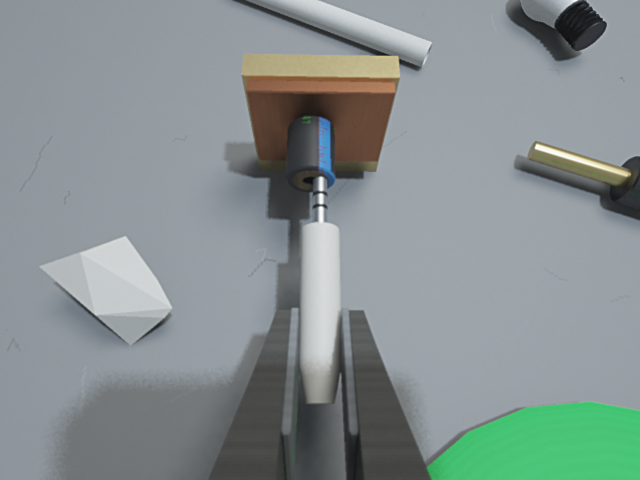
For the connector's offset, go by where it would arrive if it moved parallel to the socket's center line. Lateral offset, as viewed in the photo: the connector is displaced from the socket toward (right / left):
Right
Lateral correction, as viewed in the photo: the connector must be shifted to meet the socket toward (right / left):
Left
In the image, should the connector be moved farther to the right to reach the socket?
No
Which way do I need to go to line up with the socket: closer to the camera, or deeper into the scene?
Deeper into the scene.
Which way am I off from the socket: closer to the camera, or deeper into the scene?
Closer to the camera.
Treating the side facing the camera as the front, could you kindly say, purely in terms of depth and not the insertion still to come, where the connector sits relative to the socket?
In front of it
